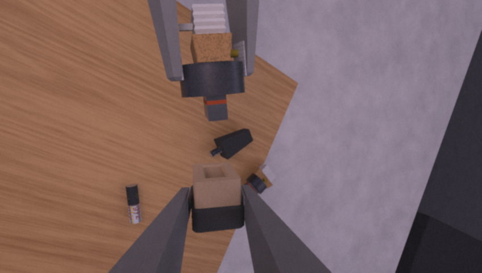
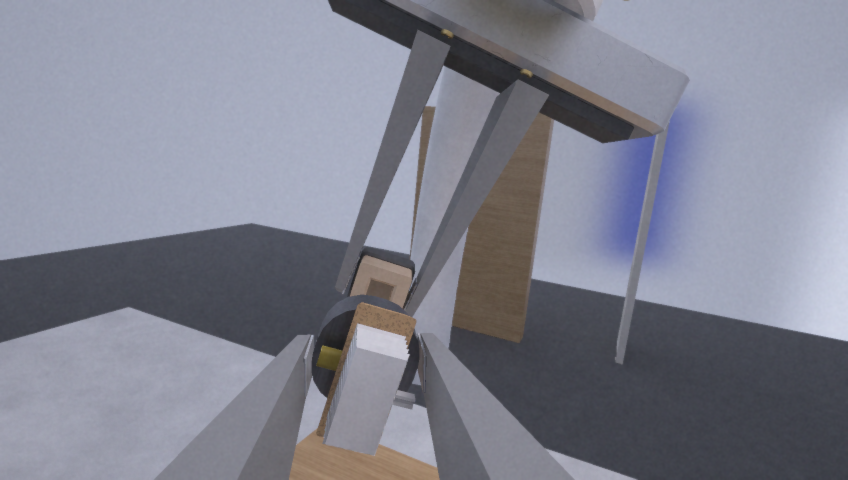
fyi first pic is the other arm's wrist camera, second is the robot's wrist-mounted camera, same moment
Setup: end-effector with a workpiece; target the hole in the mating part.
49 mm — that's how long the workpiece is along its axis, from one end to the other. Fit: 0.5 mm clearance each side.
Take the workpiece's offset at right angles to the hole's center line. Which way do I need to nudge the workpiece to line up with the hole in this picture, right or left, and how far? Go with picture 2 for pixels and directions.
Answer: Right, 0.9 mm

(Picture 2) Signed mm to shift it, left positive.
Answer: -0.9 mm

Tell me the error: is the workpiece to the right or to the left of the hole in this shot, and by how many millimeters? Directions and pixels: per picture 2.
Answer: To the left, 0.9 millimeters

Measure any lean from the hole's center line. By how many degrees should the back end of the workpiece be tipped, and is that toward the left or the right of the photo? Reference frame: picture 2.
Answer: 4.7°, toward the left.

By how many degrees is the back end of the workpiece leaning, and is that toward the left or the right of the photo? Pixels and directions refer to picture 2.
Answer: 4.7°, toward the right.

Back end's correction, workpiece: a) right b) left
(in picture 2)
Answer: b

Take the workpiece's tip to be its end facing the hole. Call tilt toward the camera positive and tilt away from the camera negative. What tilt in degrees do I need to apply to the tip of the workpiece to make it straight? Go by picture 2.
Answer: +3.0°

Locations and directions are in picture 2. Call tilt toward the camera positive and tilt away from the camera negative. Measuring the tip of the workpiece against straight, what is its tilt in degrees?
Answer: -3.0°

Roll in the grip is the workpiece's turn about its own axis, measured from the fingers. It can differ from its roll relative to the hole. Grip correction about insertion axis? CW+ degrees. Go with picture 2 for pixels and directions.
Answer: -16.9°

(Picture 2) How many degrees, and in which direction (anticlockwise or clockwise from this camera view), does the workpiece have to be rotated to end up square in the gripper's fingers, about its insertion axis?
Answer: 16.9°, anticlockwise

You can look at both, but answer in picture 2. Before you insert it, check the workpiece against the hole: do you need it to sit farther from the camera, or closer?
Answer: Farther

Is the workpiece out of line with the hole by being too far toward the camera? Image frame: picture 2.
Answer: Yes

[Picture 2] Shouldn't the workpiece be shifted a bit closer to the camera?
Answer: No
